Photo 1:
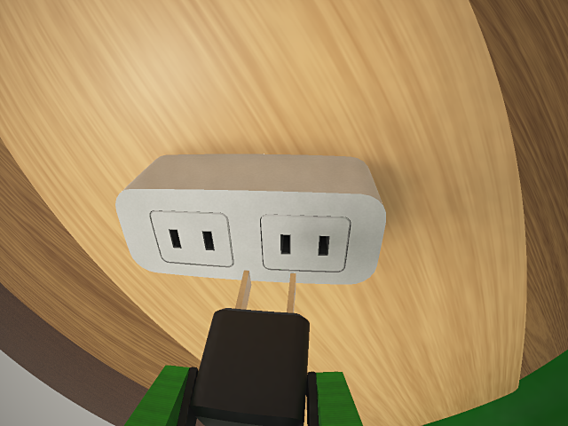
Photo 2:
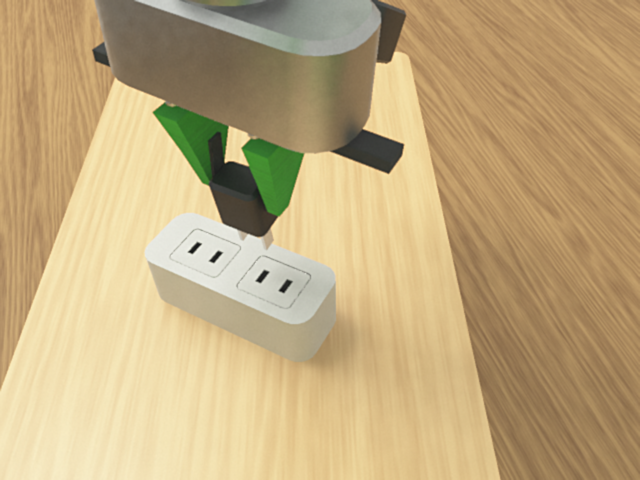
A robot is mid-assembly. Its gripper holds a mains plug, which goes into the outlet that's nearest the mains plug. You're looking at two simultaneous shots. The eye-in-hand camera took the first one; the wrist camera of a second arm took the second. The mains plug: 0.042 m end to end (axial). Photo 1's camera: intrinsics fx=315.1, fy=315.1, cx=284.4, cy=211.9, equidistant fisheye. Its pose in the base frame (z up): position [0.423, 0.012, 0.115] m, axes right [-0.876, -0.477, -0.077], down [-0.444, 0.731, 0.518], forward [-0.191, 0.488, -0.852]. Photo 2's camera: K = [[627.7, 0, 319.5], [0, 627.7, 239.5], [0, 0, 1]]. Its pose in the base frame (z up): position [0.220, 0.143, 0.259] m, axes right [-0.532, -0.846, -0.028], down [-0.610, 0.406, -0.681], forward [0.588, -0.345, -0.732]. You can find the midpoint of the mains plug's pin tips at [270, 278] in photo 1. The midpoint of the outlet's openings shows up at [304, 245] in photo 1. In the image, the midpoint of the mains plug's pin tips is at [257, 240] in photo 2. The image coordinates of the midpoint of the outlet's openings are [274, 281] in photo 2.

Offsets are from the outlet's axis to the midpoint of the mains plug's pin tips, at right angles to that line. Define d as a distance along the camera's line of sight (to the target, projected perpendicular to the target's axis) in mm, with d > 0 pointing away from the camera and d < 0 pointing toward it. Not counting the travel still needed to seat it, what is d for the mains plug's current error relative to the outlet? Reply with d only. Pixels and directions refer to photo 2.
8.2

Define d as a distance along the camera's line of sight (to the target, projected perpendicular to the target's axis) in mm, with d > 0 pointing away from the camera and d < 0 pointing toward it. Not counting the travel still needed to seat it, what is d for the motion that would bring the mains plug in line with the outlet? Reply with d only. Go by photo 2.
-8.2

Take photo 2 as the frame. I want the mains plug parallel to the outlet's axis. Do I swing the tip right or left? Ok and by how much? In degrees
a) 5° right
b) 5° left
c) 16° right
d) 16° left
b

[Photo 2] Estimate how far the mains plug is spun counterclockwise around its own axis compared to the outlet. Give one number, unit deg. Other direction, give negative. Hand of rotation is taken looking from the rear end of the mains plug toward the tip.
0

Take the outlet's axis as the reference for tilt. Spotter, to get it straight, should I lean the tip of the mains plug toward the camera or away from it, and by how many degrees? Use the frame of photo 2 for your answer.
Toward the camera, 5°
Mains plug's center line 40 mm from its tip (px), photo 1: [248, 421]
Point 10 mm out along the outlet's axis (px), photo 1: [303, 264]
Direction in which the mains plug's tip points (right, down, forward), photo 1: [0.09, -0.62, 0.78]
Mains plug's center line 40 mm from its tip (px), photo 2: [239, 181]
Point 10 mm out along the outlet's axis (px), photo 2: [272, 267]
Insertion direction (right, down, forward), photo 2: [0.03, 0.68, 0.73]
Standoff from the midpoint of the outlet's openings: 20.2 mm
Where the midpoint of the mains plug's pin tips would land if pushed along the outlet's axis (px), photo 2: [261, 269]
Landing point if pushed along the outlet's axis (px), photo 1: [277, 236]
